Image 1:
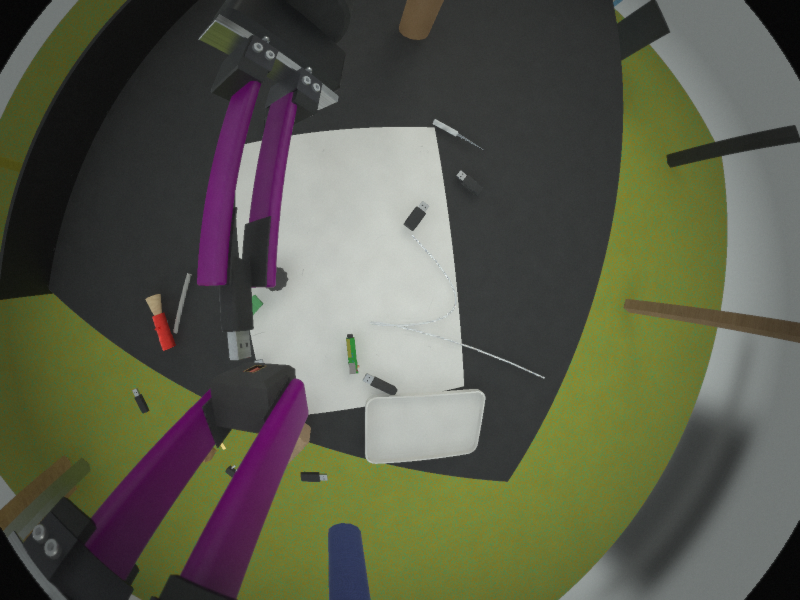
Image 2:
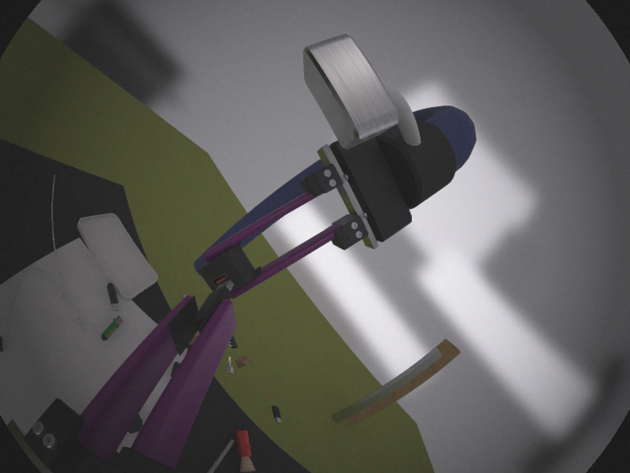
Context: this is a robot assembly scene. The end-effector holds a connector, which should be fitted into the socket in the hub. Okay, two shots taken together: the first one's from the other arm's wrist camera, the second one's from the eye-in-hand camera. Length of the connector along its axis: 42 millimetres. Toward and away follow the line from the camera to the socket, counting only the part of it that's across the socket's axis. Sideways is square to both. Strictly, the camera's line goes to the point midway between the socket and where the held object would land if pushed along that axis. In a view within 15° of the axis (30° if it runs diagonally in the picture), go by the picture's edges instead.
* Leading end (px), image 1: [241, 358]
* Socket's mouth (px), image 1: [255, 368]
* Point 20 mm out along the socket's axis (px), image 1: [253, 323]
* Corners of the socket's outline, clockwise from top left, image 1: [244, 371], [256, 365], [266, 365], [254, 372]
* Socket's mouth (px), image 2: [220, 280]
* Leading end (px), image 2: [226, 285]
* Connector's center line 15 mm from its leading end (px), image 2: [219, 297]
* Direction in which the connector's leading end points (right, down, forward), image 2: [-0.01, -0.36, 0.93]
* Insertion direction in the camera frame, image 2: [-0.02, -0.24, 0.97]
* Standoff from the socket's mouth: 5 mm
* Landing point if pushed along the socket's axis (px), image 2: [228, 281]
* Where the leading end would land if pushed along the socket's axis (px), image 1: [241, 370]
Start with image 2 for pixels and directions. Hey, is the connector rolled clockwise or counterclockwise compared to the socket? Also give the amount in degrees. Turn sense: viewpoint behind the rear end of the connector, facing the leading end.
Counterclockwise, 1°
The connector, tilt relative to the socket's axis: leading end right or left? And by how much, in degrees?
Left, 4°
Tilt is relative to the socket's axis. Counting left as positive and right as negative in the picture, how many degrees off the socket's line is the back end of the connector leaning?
-4°
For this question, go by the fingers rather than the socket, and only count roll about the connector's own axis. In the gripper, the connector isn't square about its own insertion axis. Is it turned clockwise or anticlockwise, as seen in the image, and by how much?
anticlockwise, 29°
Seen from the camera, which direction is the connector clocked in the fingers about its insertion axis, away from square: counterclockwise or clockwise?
counterclockwise
